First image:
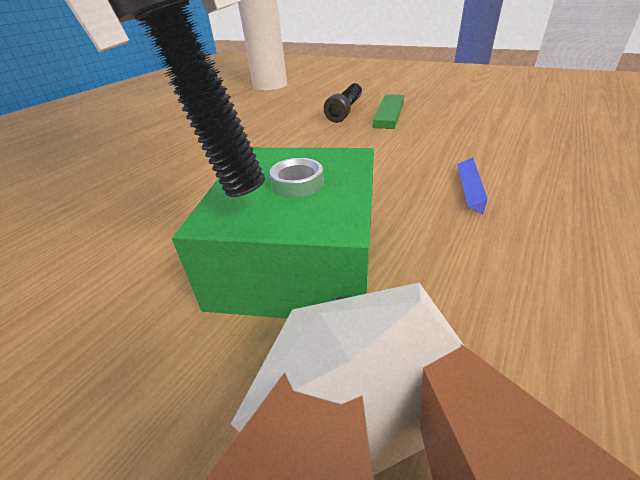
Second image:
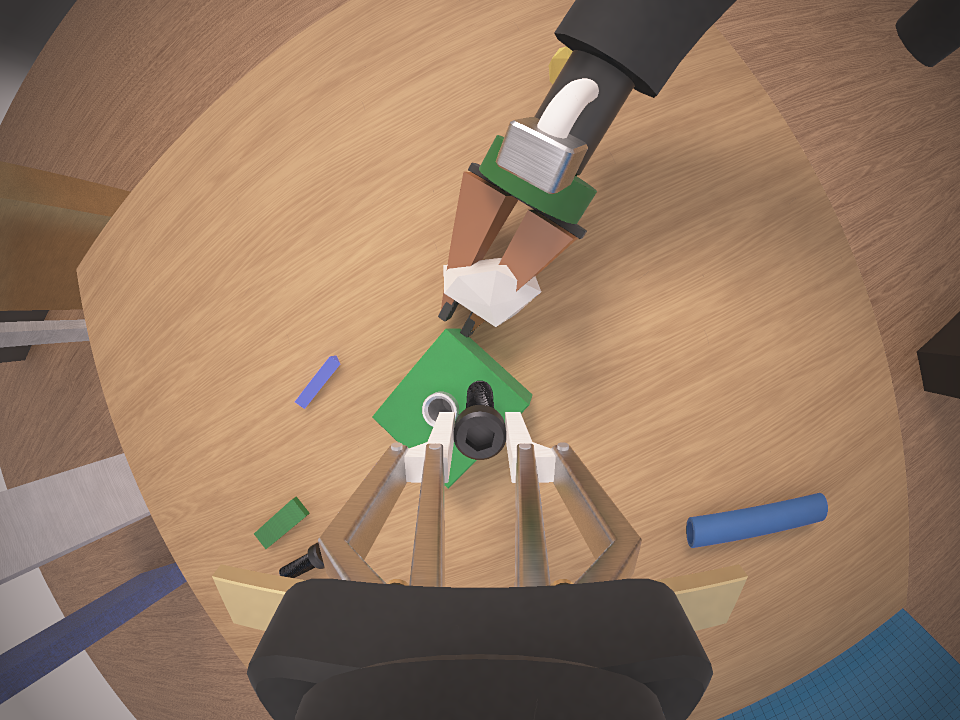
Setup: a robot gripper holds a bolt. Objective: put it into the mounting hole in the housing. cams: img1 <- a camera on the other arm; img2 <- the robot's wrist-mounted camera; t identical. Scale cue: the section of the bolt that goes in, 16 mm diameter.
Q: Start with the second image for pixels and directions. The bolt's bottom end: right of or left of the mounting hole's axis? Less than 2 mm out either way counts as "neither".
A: right
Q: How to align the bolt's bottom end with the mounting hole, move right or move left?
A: left
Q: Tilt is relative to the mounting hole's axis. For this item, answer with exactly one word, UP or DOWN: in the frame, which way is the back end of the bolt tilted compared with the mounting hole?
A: DOWN
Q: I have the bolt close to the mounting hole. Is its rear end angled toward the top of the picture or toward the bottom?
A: Bottom
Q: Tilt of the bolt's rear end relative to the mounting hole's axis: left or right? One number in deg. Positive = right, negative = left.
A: 10
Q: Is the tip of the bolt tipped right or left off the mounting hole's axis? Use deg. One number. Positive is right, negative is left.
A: -10
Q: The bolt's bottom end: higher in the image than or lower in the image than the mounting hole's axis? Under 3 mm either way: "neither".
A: higher
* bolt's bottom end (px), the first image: [245, 186]
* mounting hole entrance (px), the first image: [295, 169]
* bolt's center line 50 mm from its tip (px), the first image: [173, 32]
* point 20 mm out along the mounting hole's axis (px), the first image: [290, 123]
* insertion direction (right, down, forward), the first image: [0.06, 0.78, 0.62]
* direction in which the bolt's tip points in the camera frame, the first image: [0.29, 0.78, 0.56]
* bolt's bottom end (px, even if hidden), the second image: [479, 392]
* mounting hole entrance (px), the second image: [438, 411]
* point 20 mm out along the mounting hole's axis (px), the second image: [430, 417]
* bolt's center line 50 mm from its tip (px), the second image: [479, 423]
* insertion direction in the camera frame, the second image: [0.17, -0.08, 0.98]
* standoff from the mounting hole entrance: 8.0 mm
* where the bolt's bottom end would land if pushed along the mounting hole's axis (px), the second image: [482, 390]
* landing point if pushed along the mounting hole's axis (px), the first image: [249, 204]
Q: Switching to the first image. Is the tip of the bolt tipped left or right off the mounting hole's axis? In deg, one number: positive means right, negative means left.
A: 13
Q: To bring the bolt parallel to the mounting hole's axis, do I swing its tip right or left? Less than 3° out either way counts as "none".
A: left
